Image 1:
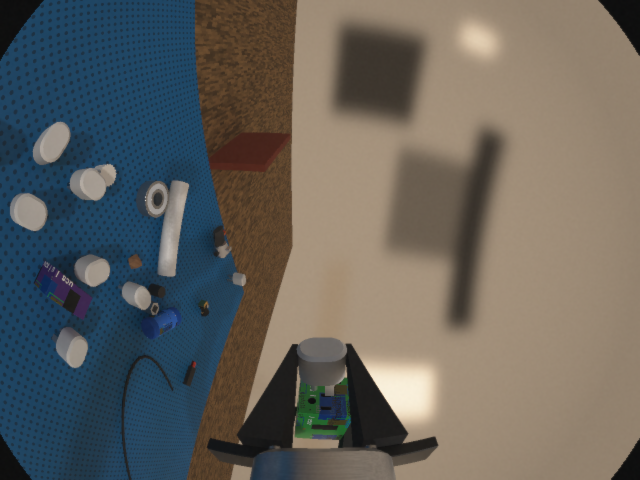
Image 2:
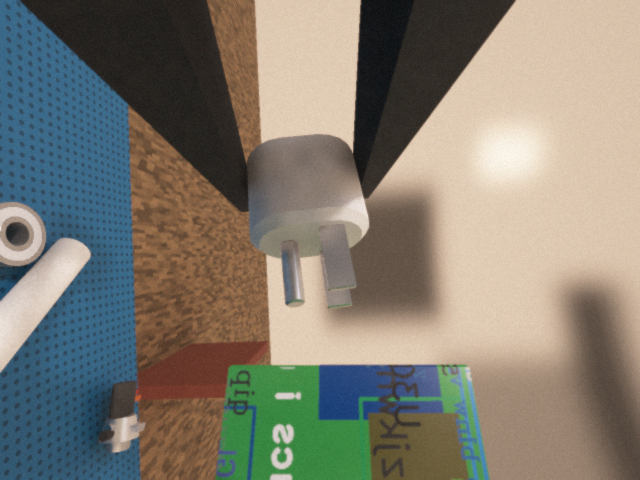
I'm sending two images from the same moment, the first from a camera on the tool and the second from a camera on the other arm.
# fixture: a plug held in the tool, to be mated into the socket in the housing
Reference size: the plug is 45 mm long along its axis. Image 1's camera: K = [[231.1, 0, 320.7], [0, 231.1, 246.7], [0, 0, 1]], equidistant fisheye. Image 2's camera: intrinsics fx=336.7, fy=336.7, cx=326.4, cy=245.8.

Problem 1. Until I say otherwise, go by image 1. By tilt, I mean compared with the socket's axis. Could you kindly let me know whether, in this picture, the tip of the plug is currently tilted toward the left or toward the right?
The tip is tilted toward the right.
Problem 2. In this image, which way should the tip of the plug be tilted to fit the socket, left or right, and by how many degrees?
Left, 8 degrees
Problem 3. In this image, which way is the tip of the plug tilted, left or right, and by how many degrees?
Right, 8 degrees
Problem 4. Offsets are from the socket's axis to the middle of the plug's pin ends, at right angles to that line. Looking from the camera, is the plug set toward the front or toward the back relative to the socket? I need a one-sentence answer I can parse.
It is set toward the back.
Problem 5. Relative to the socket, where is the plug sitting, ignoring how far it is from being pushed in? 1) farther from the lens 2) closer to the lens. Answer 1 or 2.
1
